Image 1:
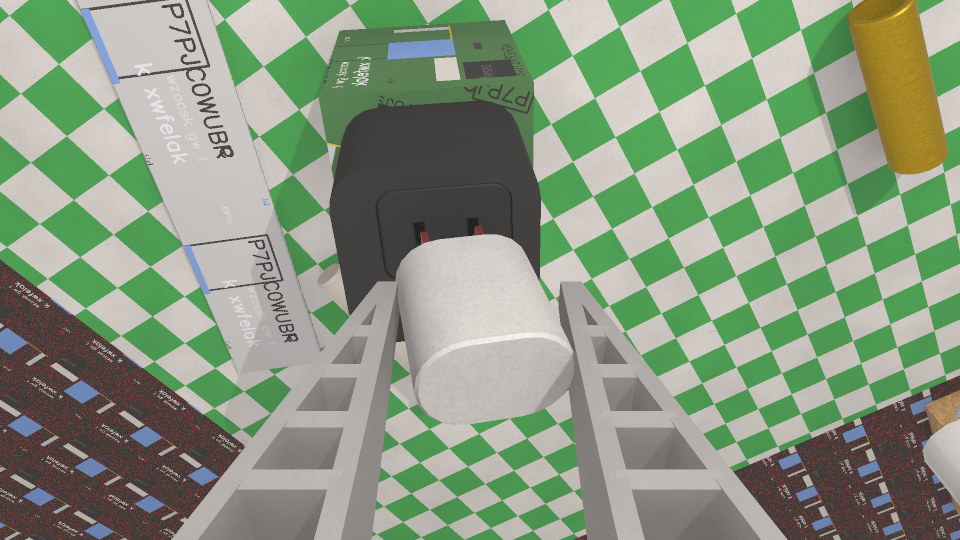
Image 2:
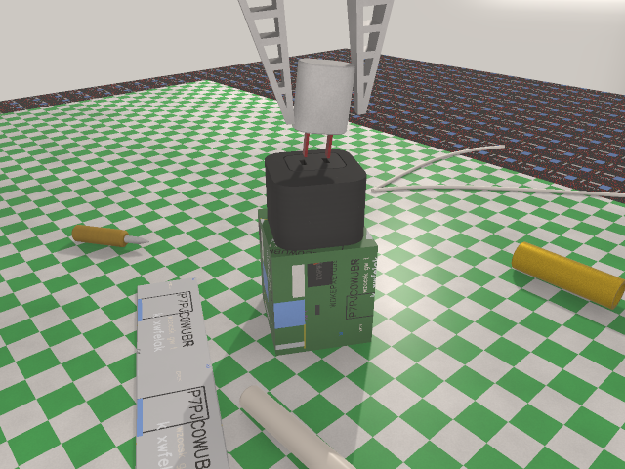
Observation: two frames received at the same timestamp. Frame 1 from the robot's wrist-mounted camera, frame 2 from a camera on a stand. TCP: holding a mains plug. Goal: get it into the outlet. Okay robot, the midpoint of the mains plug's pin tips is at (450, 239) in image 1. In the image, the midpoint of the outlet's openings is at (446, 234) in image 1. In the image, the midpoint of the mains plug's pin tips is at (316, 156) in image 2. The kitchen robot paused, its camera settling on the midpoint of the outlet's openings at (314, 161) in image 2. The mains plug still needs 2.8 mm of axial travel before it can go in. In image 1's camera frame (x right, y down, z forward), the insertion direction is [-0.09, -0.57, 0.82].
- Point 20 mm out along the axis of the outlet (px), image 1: (451, 282)
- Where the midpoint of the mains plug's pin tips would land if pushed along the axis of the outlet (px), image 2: (316, 161)
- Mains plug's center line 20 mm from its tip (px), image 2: (320, 120)
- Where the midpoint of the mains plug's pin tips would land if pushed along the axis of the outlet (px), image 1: (450, 233)
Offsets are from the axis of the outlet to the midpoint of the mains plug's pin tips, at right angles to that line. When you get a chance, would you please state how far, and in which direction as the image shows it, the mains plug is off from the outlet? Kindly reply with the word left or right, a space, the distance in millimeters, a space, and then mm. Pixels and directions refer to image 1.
right 0.9 mm
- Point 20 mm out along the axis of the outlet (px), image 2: (314, 125)
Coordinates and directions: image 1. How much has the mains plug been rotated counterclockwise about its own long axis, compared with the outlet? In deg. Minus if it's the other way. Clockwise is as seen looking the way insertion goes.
-2
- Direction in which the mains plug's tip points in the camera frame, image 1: [-0.20, -0.55, 0.81]
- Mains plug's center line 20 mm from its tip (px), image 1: (466, 287)
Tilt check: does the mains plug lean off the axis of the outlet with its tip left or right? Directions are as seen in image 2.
Left
